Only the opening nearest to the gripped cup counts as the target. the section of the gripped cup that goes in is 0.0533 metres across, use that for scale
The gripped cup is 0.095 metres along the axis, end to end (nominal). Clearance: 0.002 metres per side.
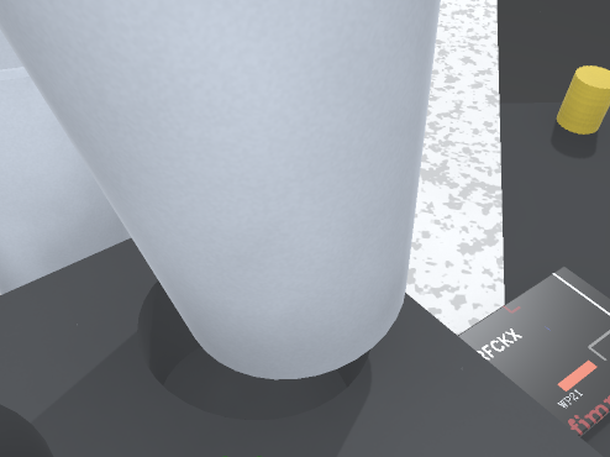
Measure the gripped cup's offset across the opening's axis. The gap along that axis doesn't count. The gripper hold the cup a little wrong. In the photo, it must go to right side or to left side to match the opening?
Left side
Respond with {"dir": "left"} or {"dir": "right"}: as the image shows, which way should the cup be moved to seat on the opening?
{"dir": "left"}
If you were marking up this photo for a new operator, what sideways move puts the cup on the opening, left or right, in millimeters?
Left, 8 mm
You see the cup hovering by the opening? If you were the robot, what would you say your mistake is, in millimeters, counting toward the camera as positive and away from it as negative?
-4 mm
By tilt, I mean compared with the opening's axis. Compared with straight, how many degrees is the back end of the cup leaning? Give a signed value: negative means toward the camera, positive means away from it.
-6°
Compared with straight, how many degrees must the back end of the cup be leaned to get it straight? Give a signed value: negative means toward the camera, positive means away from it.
+6°
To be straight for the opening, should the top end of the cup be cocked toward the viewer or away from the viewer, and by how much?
Away from the viewer, 6°
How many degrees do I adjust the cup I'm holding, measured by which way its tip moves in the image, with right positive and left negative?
-11°
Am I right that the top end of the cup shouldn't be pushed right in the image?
No
